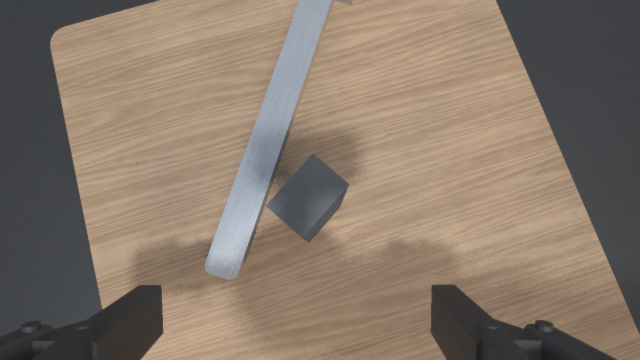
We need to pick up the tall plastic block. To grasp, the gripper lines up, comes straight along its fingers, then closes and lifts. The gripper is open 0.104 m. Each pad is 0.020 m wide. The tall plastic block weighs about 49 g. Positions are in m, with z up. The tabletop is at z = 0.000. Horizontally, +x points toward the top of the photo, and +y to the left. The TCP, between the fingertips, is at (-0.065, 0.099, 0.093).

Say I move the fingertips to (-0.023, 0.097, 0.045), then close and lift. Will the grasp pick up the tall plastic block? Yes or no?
Yes

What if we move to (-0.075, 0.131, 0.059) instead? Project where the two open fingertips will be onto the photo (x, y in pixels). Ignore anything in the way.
(119, 322) and (342, 322)

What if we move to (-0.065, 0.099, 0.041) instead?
(202, 295) and (403, 294)
